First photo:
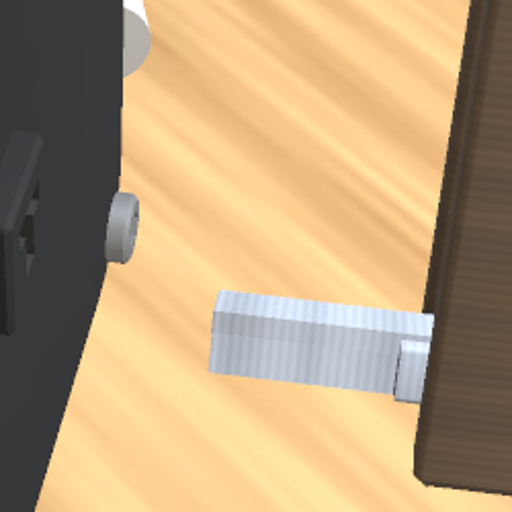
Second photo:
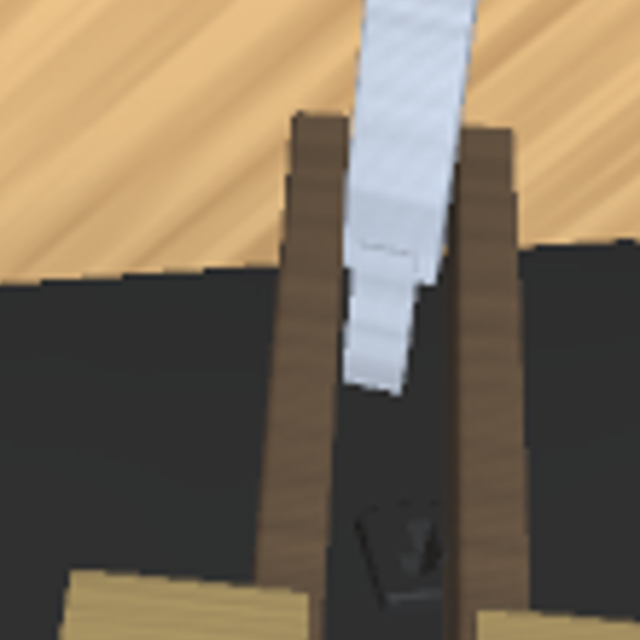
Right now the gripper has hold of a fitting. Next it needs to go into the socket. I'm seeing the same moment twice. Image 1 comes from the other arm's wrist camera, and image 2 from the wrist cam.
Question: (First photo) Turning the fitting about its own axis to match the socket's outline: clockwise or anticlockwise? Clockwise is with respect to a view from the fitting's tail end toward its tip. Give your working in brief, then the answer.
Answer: Across its tip, its midline runs from (208, 368) to (216, 299)
Matched to the socket, that would run from (210, 359) to (214, 308)
So it's rolled about 26° clockwise
So: anticlockwise

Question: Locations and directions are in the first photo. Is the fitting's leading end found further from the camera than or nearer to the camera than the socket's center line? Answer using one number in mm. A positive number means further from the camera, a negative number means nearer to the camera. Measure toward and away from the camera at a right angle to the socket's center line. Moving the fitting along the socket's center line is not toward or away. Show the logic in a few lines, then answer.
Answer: The first photo: tip at (212, 334), socket at (29, 236)
The second photo: tip at (377, 366), socket at (427, 546)
Let g be the gap along the axis, d the offset away from the first photo's camera, and s the offset downward in the first photo
s ≈ 4.6 mm
In the first photo it looks 13.3 mm out along the axis: 0.98 g + 0.18 d = 13.3
In the second photo it looks -7.5 mm across the axis (right is positive): -0.95 d + 0.31 s = -7.5
Solving: g = 11.8 mm, d = 9.4 mm
So: 9.4

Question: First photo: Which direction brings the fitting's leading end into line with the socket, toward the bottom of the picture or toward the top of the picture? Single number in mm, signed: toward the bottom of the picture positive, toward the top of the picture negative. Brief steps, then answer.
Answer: Tip at (212, 334), socket at (29, 236)
Gap along the axis ≈ 11.8 mm
Pushed straight in, it lands at (44, 308)
Its miss has a component of 69.5 px toward the bottom of the picture
Scale that way ≈ 14.99 px/mm
Offset = 69.5 / 14.99 = 4.6 mm
So: -4.6

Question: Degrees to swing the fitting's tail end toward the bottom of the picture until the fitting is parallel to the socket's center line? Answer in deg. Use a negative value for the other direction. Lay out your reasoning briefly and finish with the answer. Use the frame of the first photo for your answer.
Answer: Tip at (212, 334)
10 mm back along its center line: (357, 351)
If it were straight, that would be at (356, 356)
The difference has a component of 4.6 px toward the top of the picture
At about 14.64 px/mm, that's 4.6 / 14.64 = 0.3 mm
Its tail end leans asin(0.3 / 10) = 2° that way, so its tip points toward the bottom of the picture
So: 2

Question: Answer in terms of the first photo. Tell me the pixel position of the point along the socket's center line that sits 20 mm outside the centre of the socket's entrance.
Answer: (337, 282)

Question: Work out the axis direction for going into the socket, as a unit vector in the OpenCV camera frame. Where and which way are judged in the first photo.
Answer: [-0.98, -0.15, 0.08]

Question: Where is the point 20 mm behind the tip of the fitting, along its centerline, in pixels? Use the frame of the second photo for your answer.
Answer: (398, 190)

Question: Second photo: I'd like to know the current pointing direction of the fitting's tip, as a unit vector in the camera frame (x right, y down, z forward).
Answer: [-0.02, 0.76, 0.65]

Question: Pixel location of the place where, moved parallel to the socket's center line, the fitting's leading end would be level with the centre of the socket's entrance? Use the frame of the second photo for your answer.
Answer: (358, 459)

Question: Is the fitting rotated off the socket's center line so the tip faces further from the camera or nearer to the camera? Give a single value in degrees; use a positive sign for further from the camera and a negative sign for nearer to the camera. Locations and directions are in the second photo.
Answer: 1

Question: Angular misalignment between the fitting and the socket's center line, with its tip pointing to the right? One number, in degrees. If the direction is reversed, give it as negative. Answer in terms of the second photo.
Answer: 3

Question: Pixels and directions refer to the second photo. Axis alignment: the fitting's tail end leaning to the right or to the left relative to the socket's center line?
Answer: left
